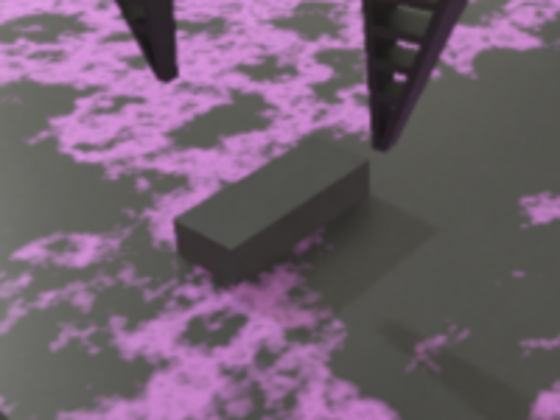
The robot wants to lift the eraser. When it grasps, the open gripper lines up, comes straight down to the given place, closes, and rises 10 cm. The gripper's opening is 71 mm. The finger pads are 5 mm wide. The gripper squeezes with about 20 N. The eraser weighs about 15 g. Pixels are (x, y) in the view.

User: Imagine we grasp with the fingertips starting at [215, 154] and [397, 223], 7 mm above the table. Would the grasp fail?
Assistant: No.
